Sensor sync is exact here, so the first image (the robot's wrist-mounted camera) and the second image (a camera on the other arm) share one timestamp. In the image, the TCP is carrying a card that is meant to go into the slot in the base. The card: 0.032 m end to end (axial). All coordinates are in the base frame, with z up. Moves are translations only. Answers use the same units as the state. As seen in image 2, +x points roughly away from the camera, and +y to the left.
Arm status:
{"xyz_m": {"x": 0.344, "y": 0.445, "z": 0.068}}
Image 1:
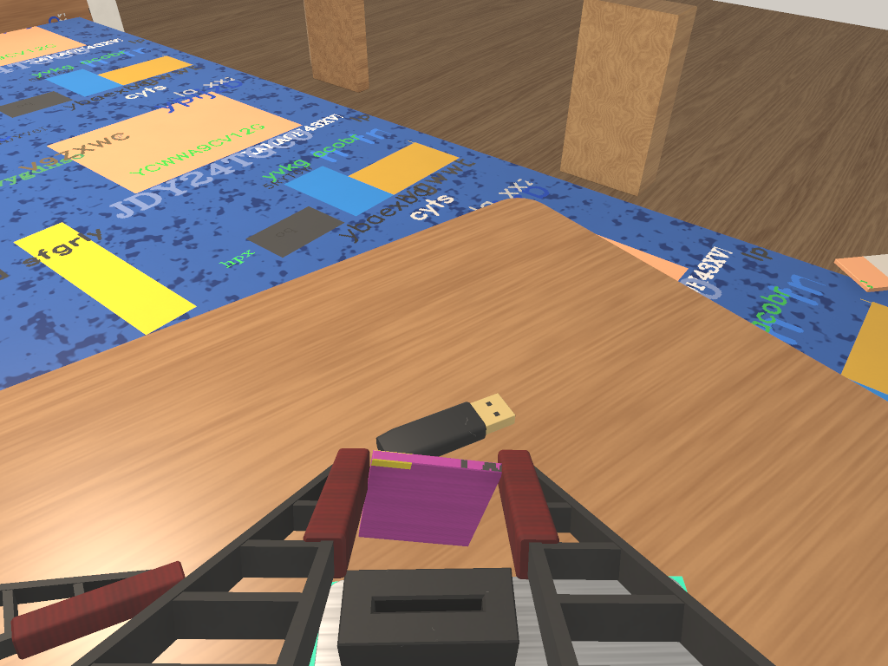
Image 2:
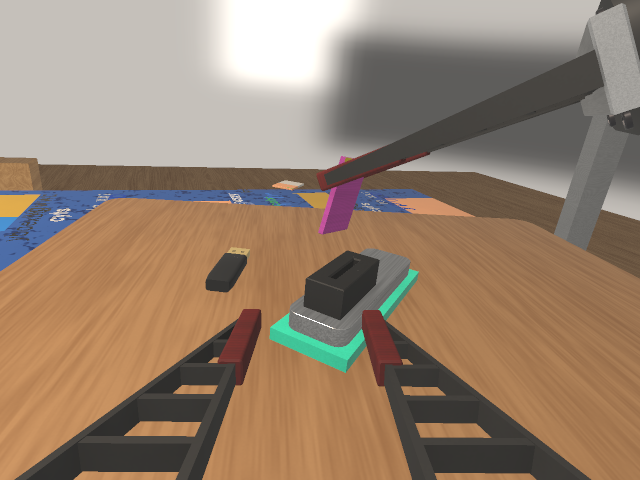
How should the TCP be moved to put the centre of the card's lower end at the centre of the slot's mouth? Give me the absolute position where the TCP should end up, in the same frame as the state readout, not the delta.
{"x": 0.344, "y": 0.438, "z": 0.051}

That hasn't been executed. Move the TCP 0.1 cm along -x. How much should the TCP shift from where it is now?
{"x": -0.001, "y": 0.000, "z": 0.000}
